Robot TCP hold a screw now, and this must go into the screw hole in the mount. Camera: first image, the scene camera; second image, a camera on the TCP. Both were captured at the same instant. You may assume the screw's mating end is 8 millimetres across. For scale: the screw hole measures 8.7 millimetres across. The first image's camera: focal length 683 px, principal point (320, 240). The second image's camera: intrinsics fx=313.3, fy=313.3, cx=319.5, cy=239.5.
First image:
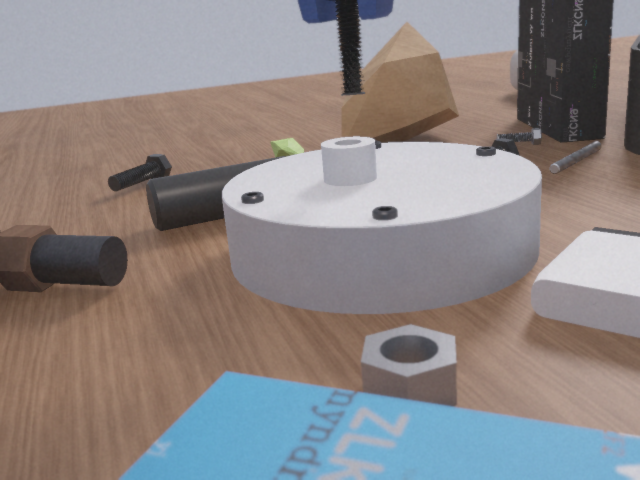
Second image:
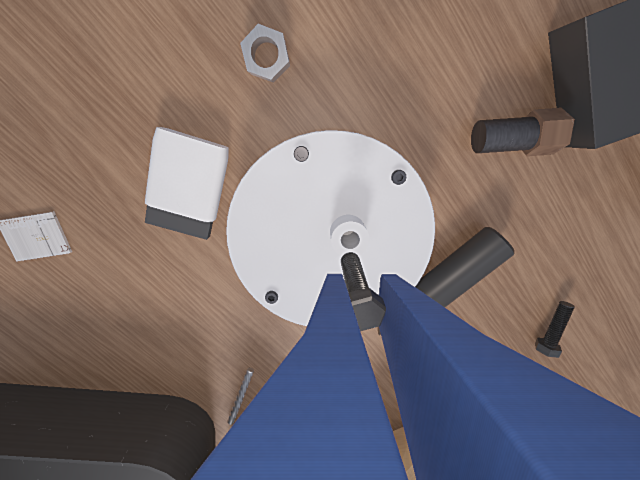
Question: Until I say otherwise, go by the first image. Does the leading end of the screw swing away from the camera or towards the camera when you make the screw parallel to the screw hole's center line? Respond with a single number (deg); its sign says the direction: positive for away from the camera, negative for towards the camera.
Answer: 8
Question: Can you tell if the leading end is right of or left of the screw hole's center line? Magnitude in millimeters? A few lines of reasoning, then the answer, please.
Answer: Leading end at (353, 94), screw hole at (347, 142)
Gap along the axis ≈ 14.3 mm
Pushed straight in, it lands at (356, 139)
Its miss has a component of 8.3 px right
Scale that way ≈ 3.13 px/mm
Offset = 8.3 / 3.13 = 2.7 mm
Answer: 2.7 mm right
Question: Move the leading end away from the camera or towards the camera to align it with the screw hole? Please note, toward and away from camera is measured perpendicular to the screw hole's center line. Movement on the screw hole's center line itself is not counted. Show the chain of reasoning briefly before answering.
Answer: The first image: leading end at (353, 94), screw hole at (347, 142)
The second image: leading end at (349, 260), screw hole at (350, 240)
Let g be the gap along the axis, d the offset away from the first image's camera, and s the offset to the right in the first image
s ≈ 2.6 mm
In the first image it looks 14.6 mm out along the axis: 0.98 g + 0.2 d = 14.6
In the second image it looks 7.7 mm out along the axis: 0.34 g + 0.94 d + 0.01 s = 7.7
Solving: g = 14.3 mm, d = 3.0 mm
Answer: Towards
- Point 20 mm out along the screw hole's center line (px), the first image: (343, 78)
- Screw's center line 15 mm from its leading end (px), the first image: (350, 45)
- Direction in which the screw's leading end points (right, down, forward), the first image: [0.07, 0.98, 0.21]
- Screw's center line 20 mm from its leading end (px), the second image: (357, 288)
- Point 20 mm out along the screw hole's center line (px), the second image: (355, 257)
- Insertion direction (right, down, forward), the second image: [-0.01, -0.33, 0.94]
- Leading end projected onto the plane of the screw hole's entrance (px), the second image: (346, 247)
